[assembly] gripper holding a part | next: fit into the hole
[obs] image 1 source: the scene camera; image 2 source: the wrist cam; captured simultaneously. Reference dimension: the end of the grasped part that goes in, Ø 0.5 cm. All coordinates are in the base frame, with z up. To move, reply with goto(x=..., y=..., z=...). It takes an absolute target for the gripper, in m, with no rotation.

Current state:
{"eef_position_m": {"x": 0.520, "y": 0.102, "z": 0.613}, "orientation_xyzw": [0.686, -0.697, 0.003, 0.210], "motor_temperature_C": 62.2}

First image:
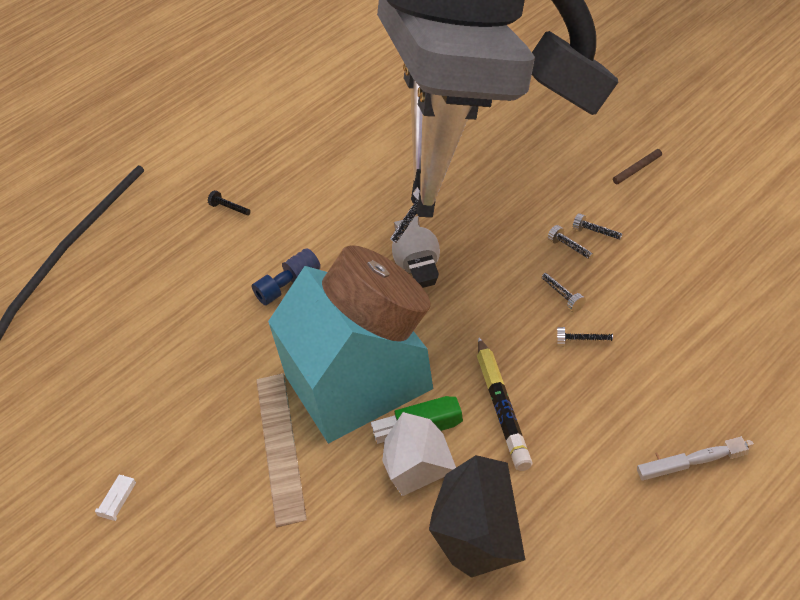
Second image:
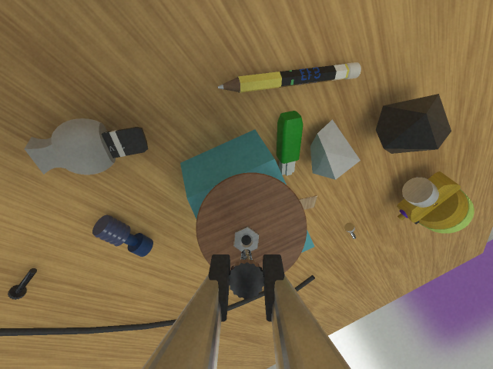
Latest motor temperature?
62.2 C

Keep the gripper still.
goto(x=0.520, y=0.102, z=0.613)
